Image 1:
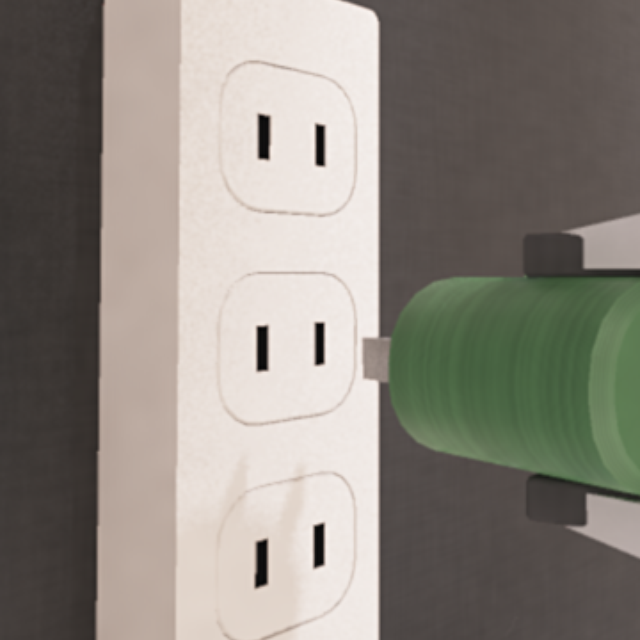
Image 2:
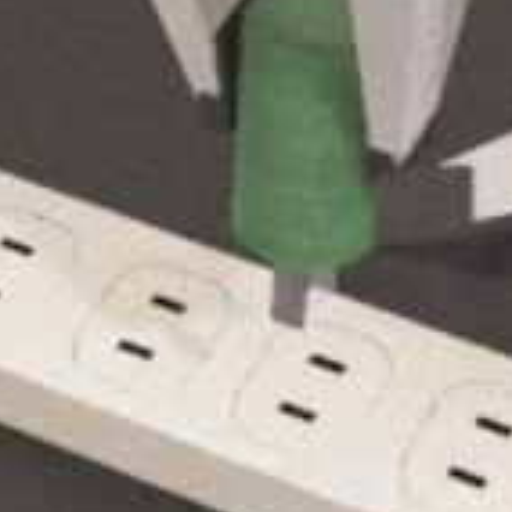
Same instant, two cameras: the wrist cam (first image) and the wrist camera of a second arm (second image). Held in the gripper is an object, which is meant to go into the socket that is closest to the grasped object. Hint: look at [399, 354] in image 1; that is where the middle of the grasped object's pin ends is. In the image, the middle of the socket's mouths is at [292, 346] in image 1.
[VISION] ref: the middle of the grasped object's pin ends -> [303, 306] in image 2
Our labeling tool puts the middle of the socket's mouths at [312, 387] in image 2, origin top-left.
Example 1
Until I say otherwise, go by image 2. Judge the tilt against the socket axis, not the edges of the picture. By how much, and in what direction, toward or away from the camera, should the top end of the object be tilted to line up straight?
13° toward the camera
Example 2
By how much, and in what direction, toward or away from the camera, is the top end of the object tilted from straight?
13° away from the camera
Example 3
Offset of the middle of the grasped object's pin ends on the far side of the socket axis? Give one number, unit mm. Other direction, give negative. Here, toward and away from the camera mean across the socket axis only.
-0.1
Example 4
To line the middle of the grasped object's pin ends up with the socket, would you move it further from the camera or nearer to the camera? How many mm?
Further, 0.1 mm
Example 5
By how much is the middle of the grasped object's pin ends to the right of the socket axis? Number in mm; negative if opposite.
-0.7
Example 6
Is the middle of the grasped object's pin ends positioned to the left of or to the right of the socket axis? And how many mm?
Left, 0.7 mm
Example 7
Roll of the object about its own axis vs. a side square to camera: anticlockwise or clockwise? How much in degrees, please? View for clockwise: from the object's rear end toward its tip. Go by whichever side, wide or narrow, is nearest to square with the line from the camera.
Clockwise, 23 deg
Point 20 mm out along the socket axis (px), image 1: [380, 350]
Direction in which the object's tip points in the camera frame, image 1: [-0.66, 0.03, 0.75]
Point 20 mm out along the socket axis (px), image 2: [308, 319]
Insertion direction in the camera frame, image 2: [0.00, 0.54, 0.84]
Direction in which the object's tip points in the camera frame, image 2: [-0.11, 0.72, 0.69]
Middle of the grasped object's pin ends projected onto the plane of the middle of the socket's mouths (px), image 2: [308, 388]
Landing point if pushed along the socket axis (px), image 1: [294, 349]
